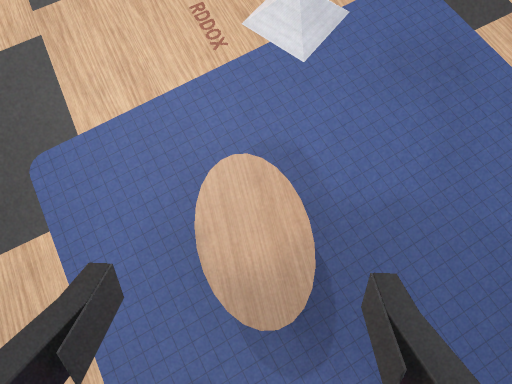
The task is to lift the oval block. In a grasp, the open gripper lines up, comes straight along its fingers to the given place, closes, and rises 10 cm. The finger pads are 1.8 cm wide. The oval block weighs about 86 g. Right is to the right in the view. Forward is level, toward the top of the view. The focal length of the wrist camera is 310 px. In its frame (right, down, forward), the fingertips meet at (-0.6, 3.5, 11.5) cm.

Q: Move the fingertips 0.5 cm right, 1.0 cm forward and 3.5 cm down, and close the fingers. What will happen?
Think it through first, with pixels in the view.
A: Open fingertips: (164, 263) and (352, 269)
Their height above the table: 3.2 cm
Way in: clear.
The fingers overlap it by 1.9 cm from their tips.
Width at the pads: 5.5 cm
Once gripped, the pads press on it about 15° from head-on.
Weight: about 86 g
Center of mass: (254, 240)
The pads can hold that.
Answer: It's held firmly, and lifts cleanly.

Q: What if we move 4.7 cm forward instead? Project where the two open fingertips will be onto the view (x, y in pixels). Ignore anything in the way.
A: (133, 166) and (353, 171)

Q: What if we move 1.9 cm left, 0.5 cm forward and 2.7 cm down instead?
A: (106, 272) and (303, 280)

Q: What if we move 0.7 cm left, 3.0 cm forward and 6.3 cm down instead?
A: (160, 232) and (314, 237)
